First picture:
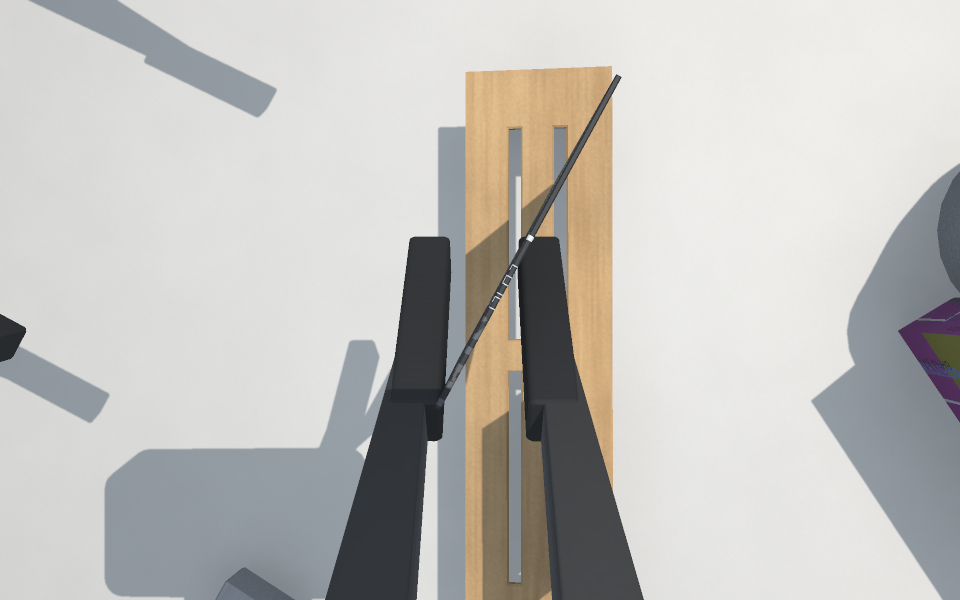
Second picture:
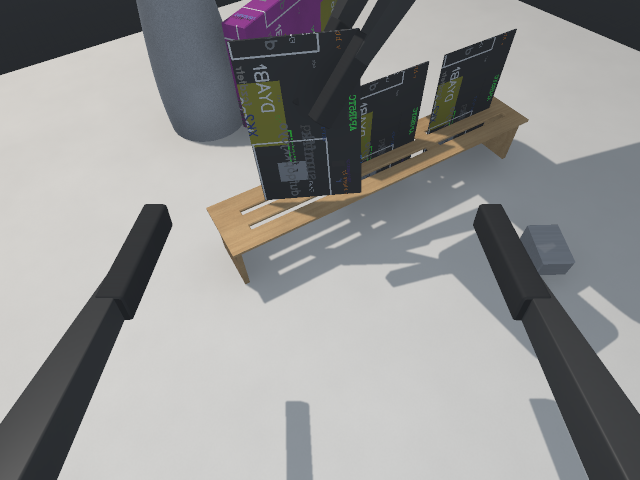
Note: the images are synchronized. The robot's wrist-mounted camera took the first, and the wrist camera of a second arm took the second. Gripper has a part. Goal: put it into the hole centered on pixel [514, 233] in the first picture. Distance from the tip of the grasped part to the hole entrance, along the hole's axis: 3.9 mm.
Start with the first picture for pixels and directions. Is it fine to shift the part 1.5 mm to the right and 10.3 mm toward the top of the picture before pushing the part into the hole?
No. Swing the part's upper end 6° to the left, pivoting on its bottom. Roll it 29° anticlockwise, as seen from its upper end. Then make that move, and guide it straight in.
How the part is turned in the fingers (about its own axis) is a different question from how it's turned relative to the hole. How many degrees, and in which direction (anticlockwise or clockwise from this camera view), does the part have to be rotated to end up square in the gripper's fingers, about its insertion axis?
29°, anticlockwise
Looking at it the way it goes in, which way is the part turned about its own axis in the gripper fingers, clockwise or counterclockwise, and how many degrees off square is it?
29° clockwise
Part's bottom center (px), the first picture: x=508, y=271
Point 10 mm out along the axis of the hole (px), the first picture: x=511, y=229
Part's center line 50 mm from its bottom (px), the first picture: x=516, y=258
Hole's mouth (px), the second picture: x=296, y=206
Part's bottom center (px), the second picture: x=313, y=196
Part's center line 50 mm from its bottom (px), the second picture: x=302, y=115
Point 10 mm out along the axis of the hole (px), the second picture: x=294, y=193
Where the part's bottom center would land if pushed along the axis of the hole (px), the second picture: x=313, y=200
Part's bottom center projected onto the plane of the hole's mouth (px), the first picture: x=509, y=272
